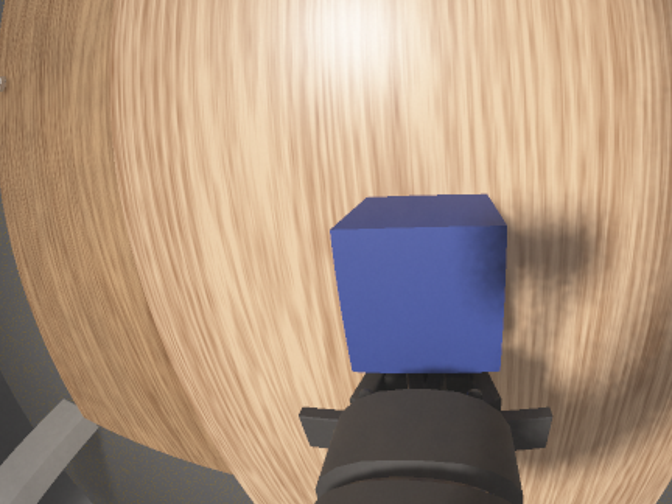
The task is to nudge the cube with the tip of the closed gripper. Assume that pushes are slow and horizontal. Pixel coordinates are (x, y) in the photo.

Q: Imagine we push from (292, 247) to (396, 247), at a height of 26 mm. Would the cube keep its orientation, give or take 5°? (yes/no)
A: no
